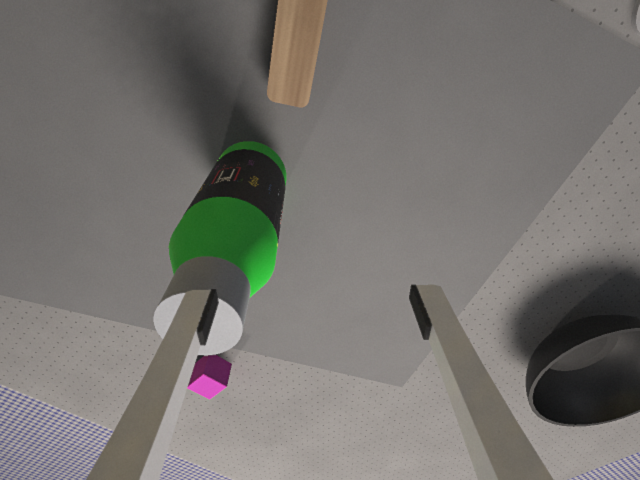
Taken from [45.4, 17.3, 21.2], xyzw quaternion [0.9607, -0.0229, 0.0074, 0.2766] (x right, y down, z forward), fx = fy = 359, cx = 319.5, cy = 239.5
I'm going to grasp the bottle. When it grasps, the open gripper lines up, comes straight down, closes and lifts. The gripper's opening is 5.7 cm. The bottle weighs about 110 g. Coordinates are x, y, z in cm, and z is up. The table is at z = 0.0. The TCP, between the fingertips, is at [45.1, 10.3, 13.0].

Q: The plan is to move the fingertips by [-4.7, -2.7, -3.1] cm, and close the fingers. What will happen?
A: A finger catches its edge, and pushes it aside.

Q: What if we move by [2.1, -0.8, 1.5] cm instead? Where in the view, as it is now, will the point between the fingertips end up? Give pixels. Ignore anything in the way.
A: [394, 349]

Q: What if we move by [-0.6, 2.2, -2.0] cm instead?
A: [290, 197]

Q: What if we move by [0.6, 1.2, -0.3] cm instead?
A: [334, 251]

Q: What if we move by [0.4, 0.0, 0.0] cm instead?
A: [326, 292]

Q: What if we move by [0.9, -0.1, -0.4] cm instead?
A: [344, 286]

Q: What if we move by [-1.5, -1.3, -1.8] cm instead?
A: [274, 289]

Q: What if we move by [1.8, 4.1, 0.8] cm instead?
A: [388, 165]
